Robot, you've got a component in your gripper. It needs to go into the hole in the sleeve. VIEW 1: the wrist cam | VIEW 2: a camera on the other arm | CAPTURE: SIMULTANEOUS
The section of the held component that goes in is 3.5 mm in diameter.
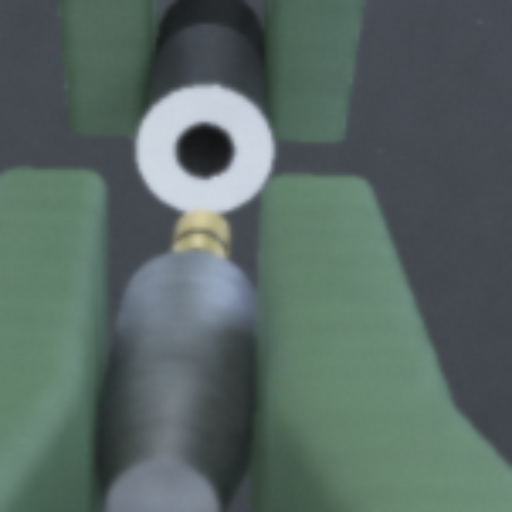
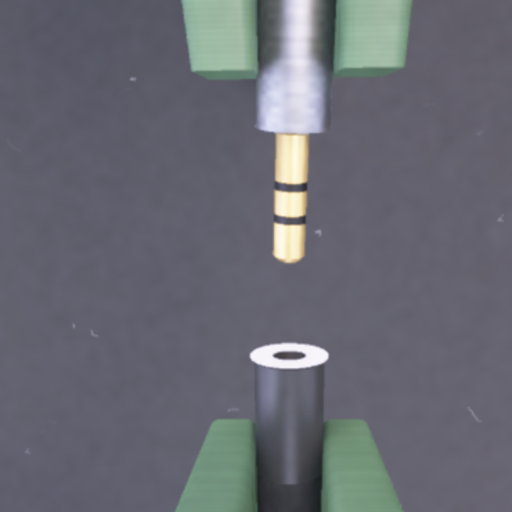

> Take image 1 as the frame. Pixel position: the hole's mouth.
(204, 150)

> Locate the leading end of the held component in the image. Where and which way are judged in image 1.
(202, 232)

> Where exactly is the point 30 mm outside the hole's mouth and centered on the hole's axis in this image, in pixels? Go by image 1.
(195, 350)

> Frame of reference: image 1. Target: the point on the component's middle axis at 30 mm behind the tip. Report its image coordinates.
(172, 437)

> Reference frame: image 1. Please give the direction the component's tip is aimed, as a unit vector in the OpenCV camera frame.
[0.05, -0.37, 0.93]

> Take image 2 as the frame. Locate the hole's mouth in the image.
(289, 355)

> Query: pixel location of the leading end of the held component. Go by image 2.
(288, 259)

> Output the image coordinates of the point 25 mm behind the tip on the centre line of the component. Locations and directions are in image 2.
(296, 9)

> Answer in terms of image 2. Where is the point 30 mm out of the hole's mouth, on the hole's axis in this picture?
(289, 76)

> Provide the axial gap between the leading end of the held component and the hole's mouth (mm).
11.1 mm

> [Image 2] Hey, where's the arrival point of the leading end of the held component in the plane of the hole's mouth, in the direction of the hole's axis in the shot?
(288, 352)

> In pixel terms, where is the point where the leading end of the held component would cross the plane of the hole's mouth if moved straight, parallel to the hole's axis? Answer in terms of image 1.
(205, 167)

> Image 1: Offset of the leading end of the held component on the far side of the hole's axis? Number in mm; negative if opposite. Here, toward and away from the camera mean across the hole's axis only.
+1.2

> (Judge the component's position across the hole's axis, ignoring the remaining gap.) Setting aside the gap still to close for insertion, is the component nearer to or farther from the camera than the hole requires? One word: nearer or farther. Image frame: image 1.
farther

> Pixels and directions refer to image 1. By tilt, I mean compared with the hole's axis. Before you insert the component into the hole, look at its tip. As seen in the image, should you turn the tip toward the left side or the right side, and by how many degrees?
The left side, 1.9 degrees

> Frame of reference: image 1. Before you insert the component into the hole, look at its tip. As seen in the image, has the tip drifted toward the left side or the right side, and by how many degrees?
The right side, 1.9 degrees

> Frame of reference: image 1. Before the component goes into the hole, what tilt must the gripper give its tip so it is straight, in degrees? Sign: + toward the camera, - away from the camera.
+3.8°

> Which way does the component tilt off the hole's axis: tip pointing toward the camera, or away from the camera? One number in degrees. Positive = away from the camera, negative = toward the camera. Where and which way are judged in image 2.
+3.8

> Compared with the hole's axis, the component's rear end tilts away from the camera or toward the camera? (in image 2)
Toward

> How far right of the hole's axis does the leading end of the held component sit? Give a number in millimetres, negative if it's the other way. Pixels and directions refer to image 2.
-0.1
